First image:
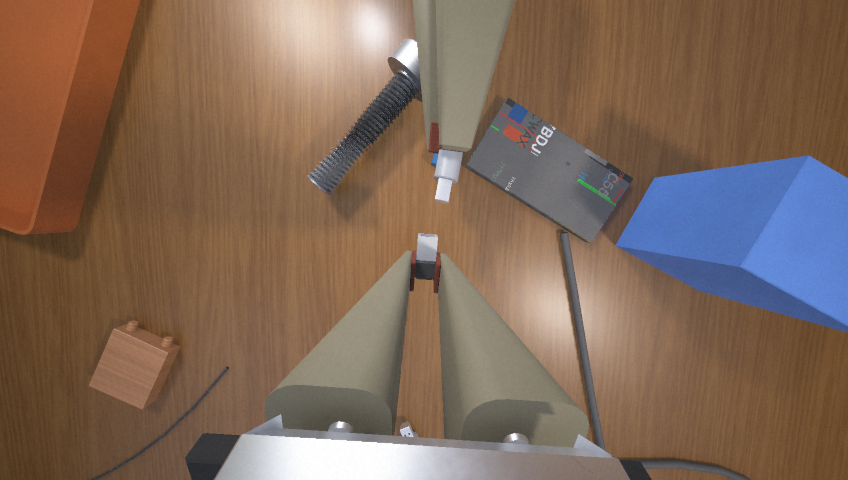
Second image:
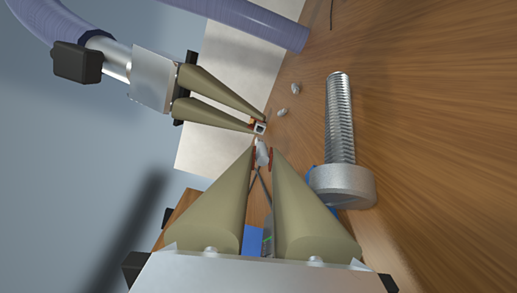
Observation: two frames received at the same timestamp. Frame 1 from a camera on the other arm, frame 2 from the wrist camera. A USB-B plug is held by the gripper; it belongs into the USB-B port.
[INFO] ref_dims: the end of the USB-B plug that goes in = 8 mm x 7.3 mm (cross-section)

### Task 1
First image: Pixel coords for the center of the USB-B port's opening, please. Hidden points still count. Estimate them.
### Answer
(427, 235)
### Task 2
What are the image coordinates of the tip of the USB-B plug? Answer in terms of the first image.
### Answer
(441, 201)
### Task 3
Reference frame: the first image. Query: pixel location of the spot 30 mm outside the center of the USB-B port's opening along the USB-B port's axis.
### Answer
(432, 180)
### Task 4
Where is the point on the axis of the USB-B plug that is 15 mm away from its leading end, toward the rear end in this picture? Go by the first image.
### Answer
(446, 175)
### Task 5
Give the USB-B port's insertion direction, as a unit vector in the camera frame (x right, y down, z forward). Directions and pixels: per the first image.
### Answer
[-0.08, 0.99, 0.15]
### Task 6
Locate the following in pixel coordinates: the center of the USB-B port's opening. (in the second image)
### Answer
(259, 129)
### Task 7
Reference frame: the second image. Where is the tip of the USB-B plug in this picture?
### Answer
(258, 140)
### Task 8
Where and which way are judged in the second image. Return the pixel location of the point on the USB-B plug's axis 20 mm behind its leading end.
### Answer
(260, 151)
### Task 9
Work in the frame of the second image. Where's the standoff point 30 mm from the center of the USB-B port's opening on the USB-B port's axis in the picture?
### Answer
(259, 138)
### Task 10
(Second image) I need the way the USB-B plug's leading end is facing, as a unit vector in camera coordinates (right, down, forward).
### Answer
[-0.11, -0.55, 0.83]
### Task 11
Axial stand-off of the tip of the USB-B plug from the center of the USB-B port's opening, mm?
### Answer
18.9 mm
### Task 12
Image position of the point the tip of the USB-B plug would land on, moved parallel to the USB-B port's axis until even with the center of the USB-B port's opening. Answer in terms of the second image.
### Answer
(259, 134)
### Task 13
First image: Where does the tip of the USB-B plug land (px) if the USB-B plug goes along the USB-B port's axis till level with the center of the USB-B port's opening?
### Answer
(438, 235)
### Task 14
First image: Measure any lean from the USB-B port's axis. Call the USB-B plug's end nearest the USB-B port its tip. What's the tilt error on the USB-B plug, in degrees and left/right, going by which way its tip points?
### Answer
6° left
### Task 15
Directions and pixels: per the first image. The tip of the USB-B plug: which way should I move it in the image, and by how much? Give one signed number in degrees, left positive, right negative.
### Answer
-6°
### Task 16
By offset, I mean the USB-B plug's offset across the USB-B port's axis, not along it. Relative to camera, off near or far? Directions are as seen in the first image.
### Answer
Far
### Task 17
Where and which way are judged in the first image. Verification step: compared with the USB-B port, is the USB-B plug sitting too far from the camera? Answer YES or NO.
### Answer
YES
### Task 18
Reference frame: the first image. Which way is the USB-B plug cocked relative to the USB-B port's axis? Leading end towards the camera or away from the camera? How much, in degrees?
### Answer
12 degrees towards
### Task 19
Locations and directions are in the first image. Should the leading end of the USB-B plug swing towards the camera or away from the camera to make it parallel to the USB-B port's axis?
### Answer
away
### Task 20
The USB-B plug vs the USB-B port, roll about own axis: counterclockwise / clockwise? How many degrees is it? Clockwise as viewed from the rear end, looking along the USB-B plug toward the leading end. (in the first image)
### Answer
Unclear from this view: somewhere between 15 degrees clockwise and 17 degrees counterclockwise. A closer look or another angle would help.
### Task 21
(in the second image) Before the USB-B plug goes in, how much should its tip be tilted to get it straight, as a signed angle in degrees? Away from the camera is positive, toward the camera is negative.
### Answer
+9°
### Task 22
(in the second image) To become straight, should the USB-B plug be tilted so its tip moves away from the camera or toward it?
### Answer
It should be tilted so its tip moves away from the camera.
